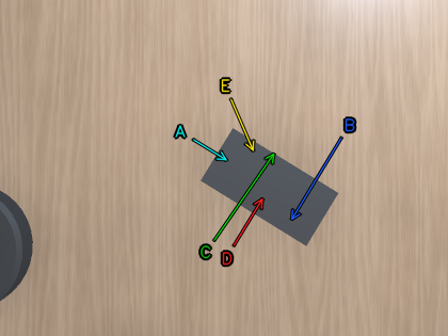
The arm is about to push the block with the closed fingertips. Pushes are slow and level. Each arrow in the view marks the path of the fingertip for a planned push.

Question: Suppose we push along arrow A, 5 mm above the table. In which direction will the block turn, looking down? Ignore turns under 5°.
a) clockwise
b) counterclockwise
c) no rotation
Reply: c

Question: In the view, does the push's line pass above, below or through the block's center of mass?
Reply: Through it

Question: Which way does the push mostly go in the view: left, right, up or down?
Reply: right

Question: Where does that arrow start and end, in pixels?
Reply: From (193, 139) to (226, 159)
